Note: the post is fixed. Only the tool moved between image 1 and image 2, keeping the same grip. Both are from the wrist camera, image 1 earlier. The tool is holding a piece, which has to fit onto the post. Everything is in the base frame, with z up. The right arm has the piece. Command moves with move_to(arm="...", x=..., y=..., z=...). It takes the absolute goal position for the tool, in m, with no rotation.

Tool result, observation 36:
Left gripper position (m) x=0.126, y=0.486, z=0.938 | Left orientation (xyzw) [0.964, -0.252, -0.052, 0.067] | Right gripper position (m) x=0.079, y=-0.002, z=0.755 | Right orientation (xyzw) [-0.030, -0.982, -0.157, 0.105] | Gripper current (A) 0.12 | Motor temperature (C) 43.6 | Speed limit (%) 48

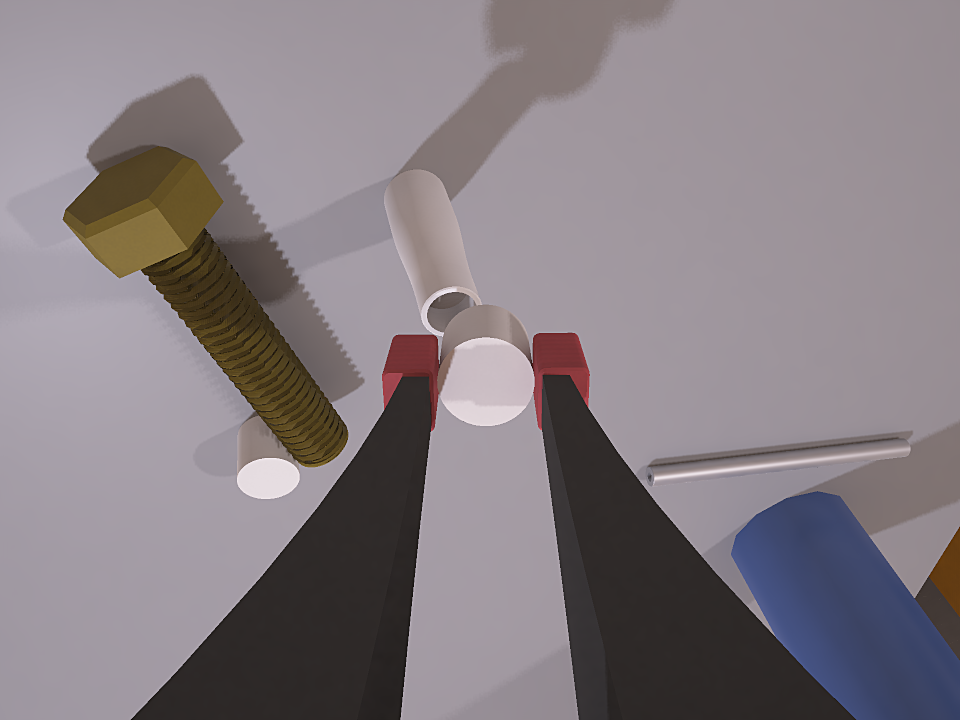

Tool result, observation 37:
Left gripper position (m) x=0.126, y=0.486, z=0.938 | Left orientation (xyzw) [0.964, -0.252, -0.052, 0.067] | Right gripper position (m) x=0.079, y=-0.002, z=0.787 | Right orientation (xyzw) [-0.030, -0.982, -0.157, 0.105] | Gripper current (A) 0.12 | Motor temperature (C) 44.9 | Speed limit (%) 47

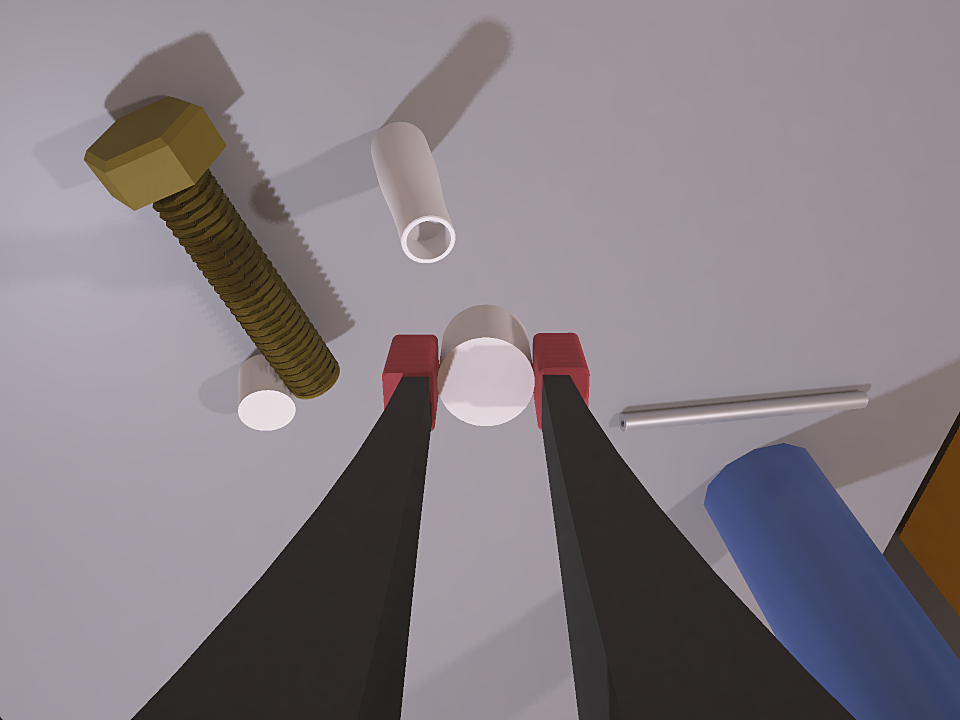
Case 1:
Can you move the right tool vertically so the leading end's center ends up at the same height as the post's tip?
move_to(arm="right", x=0.079, y=-0.002, z=0.744)

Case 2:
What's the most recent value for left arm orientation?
[0.964, -0.252, -0.052, 0.067]

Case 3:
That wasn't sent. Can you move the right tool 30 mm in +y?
move_to(arm="right", x=0.079, y=0.028, z=0.787)
